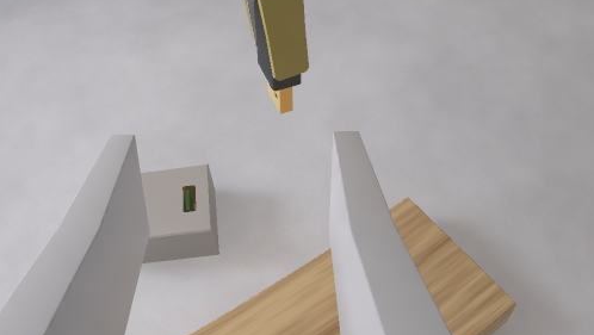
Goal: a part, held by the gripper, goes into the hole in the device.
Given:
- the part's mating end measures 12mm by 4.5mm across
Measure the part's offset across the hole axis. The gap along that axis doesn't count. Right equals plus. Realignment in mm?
-38.4 mm
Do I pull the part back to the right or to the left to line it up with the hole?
left
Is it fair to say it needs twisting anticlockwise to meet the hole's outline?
No
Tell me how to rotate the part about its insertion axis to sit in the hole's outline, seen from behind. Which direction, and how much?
Clockwise, 14 degrees
